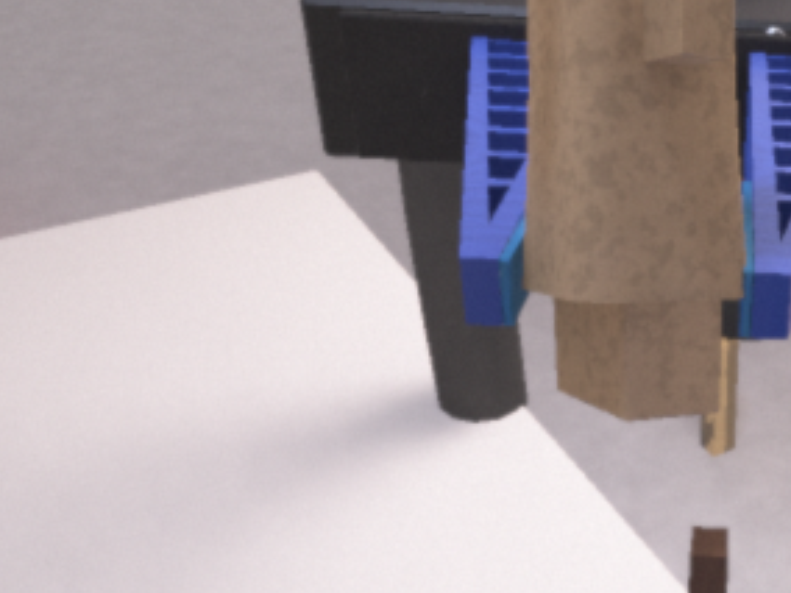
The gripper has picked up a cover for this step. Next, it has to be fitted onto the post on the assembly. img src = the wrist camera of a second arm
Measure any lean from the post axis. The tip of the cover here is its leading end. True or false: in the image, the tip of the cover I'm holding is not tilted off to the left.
True
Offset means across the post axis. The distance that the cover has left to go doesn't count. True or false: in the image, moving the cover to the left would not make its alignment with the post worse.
False
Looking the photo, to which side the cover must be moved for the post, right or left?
Right
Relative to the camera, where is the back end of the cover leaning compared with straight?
Toward the camera
